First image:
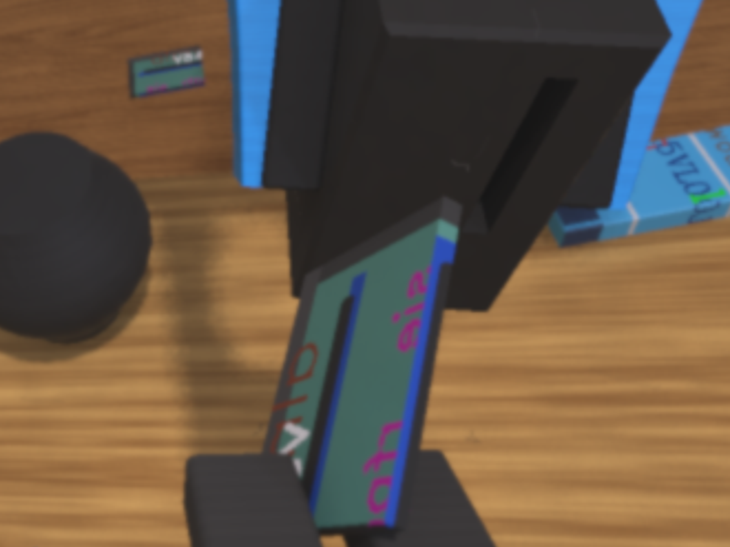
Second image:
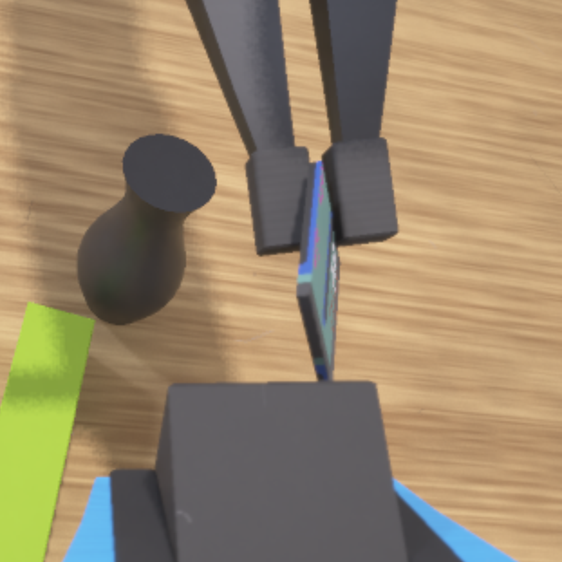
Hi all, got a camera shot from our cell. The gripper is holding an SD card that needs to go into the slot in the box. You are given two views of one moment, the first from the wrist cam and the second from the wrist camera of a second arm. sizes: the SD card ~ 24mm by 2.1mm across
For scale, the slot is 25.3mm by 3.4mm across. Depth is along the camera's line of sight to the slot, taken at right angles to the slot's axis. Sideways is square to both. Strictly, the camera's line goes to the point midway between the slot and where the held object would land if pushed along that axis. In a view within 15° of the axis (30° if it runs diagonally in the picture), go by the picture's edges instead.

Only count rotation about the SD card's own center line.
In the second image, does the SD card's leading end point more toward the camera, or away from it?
Toward
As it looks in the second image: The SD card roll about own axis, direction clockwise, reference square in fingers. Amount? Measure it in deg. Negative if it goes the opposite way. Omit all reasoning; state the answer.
-19
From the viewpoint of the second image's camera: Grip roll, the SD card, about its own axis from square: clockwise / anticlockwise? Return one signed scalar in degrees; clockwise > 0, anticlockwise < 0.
-19
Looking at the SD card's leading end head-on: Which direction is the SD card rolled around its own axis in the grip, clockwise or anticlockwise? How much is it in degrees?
Anticlockwise, 19°
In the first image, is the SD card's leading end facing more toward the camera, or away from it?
Away
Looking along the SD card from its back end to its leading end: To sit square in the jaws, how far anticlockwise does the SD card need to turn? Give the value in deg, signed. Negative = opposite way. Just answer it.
19
